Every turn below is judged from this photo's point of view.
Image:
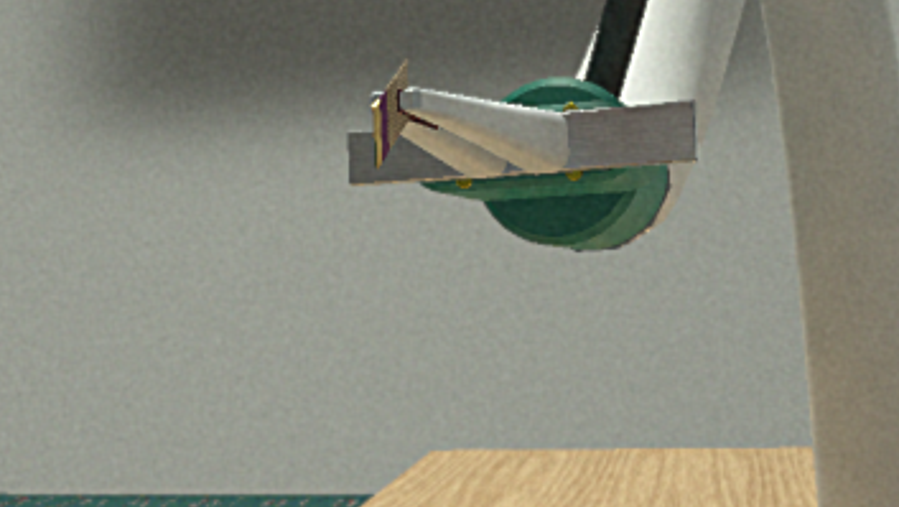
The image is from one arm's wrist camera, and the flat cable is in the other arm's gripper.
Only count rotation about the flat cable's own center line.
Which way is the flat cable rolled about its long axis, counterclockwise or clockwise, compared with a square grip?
Clockwise
